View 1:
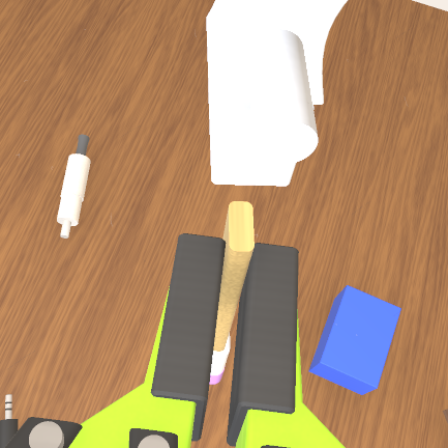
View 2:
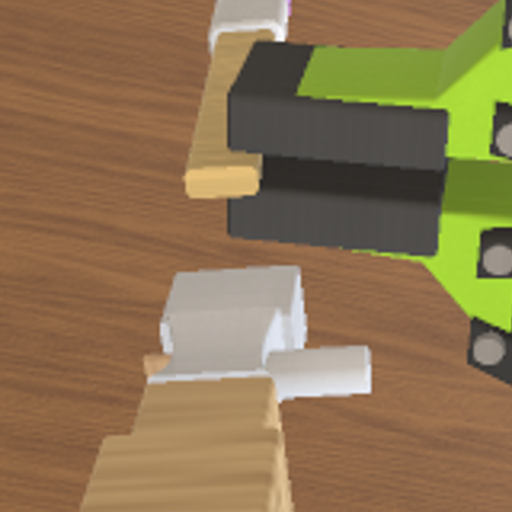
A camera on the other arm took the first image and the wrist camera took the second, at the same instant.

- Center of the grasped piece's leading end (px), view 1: (247, 137)
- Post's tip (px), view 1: (241, 225)
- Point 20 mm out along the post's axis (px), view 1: (257, 156)
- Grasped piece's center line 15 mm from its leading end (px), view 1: (266, 39)
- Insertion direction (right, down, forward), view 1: [-0.08, 0.47, 0.88]
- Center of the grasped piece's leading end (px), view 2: (241, 302)
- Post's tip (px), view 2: (221, 182)
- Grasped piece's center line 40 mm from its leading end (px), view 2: (198, 495)
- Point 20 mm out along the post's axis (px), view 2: (210, 248)
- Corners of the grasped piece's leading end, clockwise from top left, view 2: (174, 271), (298, 263), (307, 331), (186, 339)
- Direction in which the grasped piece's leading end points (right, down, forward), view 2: [0.04, -0.56, 0.83]
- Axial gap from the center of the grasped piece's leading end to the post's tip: 29.5 mm
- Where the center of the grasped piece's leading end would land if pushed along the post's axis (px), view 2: (254, 198)
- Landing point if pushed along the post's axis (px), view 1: (225, 247)
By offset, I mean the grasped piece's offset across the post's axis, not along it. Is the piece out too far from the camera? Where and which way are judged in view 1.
No
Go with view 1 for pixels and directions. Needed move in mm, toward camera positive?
-4.7 mm
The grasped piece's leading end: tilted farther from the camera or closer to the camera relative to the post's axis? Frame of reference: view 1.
Closer
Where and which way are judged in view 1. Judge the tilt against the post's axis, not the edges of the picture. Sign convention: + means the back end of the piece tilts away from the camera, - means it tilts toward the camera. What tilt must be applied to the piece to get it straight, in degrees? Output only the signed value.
-3
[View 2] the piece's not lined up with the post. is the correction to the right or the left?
to the left
